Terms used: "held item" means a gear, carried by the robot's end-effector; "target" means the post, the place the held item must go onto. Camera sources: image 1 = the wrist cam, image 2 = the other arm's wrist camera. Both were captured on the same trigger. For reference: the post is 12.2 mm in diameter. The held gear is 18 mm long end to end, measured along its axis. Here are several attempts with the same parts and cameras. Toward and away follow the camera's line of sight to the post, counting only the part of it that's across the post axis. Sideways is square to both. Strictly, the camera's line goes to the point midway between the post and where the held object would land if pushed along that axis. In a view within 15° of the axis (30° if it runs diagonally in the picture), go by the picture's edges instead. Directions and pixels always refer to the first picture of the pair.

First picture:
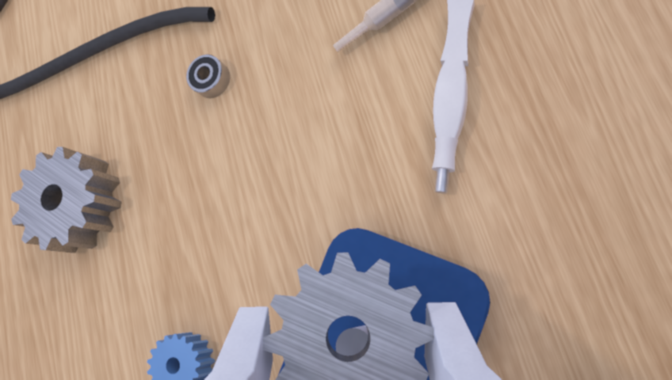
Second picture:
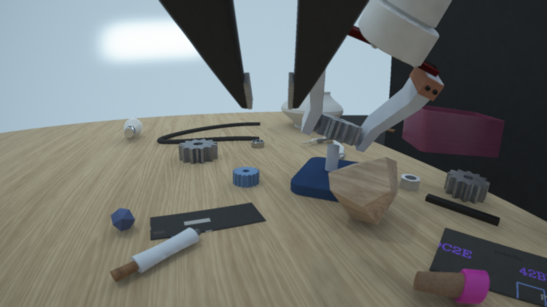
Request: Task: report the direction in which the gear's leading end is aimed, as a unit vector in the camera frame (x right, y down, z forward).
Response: [0.02, 0.21, 0.98]

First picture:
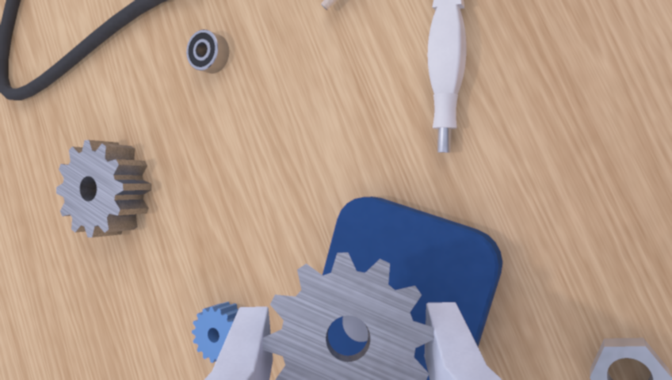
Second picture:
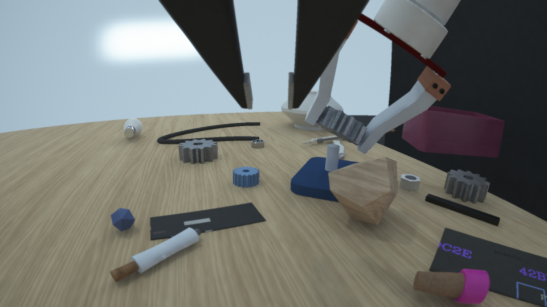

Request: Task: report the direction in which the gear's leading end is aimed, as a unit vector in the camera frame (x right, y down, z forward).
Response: [0.02, 0.21, 0.98]

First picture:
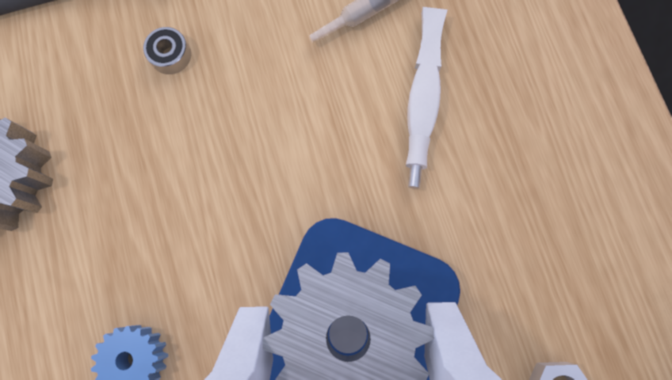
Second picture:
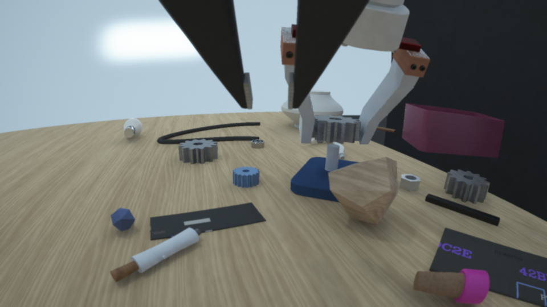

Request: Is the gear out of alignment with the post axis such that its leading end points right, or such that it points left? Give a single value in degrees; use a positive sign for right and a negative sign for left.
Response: 0

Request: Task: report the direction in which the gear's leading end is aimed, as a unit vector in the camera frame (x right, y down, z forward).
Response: [0.02, 0.21, 0.98]

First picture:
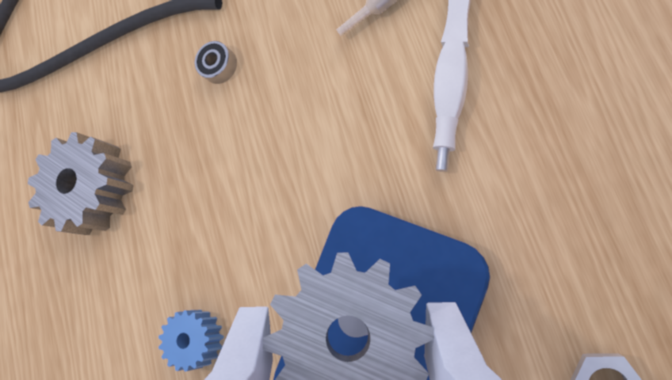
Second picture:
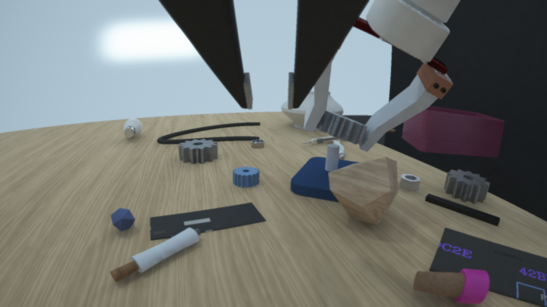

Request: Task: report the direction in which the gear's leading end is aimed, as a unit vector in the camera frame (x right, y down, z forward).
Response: [0.02, 0.21, 0.98]

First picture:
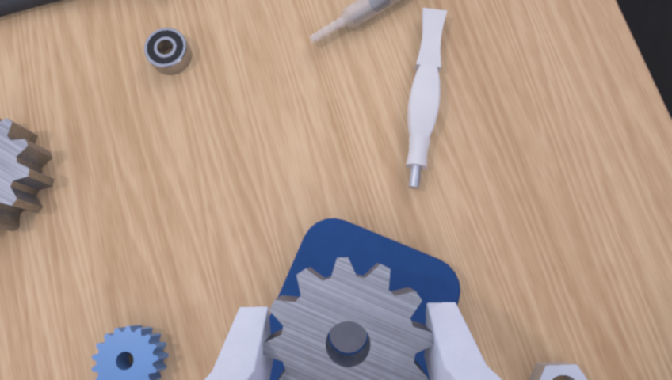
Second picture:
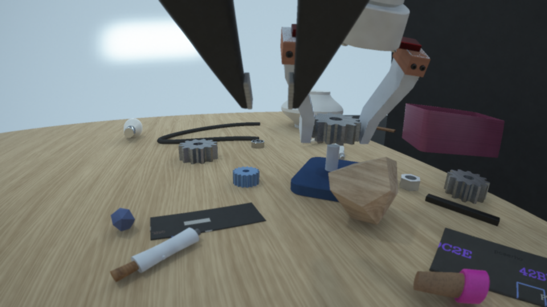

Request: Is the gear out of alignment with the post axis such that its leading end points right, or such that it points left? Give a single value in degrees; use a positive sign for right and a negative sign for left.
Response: 0

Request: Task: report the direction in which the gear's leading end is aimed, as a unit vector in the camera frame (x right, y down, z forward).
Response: [0.02, 0.12, 0.99]

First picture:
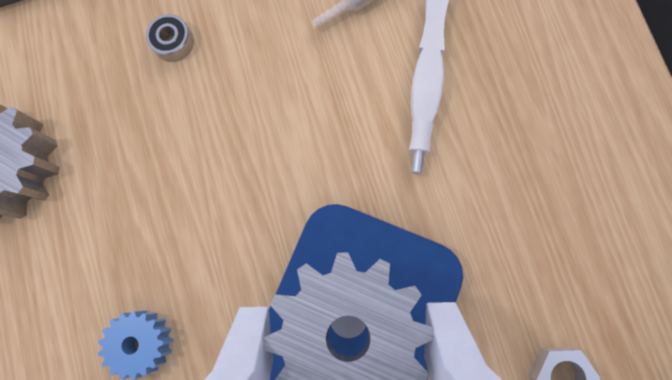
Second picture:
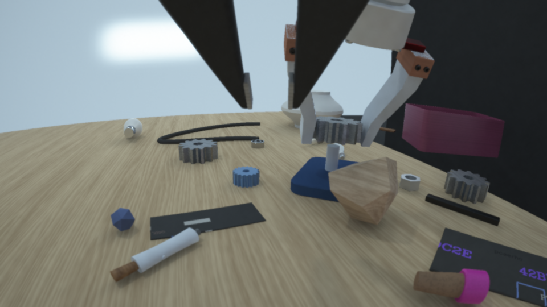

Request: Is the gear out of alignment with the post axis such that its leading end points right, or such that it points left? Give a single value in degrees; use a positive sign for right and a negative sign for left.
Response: -2

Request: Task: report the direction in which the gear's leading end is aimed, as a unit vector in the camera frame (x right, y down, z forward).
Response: [0.02, 0.21, 0.98]
